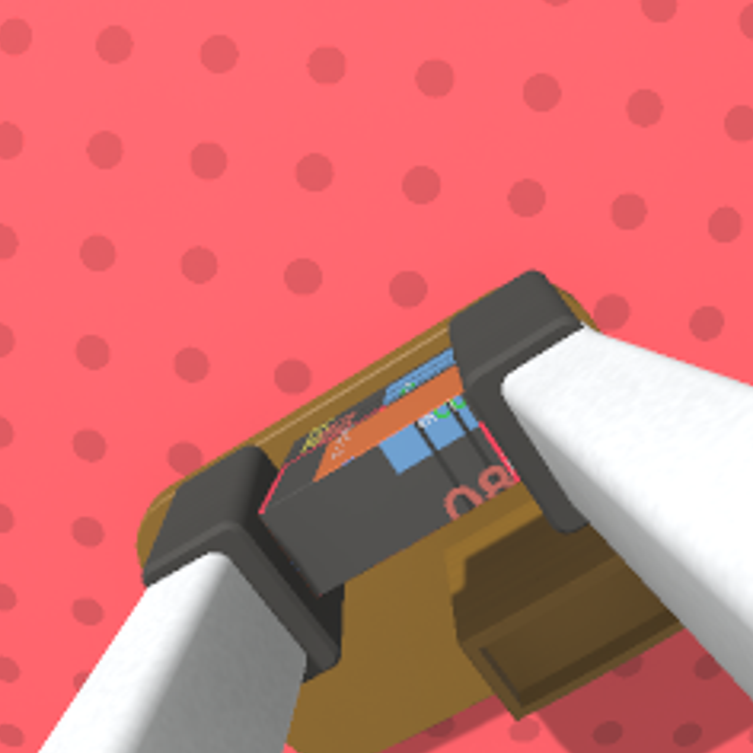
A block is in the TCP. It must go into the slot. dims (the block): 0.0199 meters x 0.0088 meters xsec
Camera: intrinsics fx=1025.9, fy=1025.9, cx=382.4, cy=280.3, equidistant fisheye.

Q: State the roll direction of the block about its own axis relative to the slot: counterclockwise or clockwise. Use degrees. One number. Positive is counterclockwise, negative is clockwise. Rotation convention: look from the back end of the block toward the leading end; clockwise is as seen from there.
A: 0
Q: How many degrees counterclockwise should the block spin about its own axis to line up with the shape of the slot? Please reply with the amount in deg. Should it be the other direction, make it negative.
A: 0
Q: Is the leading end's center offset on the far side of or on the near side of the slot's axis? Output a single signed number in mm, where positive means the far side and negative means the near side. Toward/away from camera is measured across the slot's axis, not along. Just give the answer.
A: -31.2
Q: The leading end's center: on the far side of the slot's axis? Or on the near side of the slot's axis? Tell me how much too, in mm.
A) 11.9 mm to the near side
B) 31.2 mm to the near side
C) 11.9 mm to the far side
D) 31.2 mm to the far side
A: B
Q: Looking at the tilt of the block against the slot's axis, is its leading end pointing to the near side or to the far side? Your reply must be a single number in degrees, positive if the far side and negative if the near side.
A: +7
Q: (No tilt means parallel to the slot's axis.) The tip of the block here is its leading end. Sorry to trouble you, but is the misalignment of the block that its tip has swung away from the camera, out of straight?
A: Yes
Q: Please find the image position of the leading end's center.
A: (400, 427)
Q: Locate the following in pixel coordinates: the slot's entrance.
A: (582, 635)
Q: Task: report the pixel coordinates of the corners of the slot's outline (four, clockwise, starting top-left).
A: (478, 649), (644, 555), (682, 618), (522, 708)
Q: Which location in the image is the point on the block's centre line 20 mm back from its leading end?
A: (390, 490)
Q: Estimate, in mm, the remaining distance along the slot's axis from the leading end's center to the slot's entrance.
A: 1.8 mm
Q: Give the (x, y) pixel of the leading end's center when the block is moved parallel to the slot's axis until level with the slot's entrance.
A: (399, 420)
